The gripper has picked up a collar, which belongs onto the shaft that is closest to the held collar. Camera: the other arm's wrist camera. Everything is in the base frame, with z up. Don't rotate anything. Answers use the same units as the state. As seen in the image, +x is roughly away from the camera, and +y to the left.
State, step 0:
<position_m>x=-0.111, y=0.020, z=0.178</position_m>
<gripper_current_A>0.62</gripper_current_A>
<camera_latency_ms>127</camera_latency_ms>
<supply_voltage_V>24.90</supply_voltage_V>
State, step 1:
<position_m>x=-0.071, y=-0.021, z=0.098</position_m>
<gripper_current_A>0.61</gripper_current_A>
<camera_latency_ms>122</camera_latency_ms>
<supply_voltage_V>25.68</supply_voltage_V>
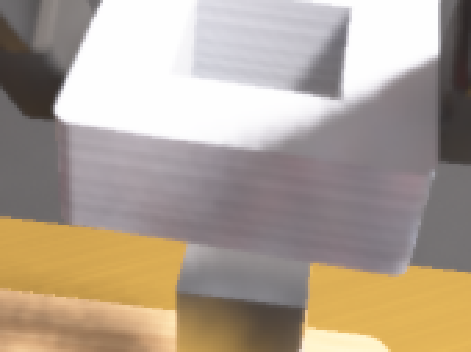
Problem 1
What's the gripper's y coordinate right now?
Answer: -0.021

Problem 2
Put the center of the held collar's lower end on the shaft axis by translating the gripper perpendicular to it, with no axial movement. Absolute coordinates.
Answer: x=-0.071, y=-0.021, z=0.098
